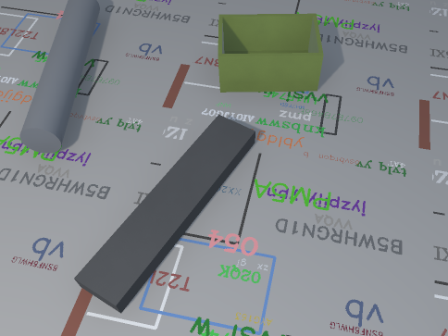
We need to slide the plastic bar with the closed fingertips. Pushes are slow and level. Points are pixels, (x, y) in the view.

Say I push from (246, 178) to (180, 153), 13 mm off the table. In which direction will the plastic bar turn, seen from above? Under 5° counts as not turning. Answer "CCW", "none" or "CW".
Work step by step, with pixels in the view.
In the view, it goes mostly left.
The center of mass is at (175, 202).
The push's line passes above the center of mass.
Pushing left, above the center of mass, turns it counterclockwise.
Answer: CCW
